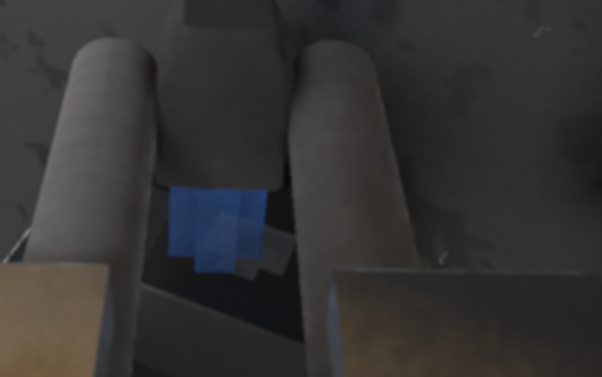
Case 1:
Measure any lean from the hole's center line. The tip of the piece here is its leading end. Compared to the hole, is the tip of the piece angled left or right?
Left.
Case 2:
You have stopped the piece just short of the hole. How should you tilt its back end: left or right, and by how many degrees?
Left, 2°
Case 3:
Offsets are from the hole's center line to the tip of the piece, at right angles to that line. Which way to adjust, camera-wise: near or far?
Far.
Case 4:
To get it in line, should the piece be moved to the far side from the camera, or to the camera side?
To the far side from the camera, 5.5 mm.
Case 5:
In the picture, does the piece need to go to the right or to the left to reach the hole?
It needs to go to the right.
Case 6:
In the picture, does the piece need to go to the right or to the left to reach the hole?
It needs to go to the right.
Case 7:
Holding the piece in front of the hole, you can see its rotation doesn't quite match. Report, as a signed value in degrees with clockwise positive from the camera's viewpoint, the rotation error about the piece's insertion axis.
-22 degrees
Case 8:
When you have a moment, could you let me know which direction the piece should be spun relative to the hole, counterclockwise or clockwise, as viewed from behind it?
Clockwise
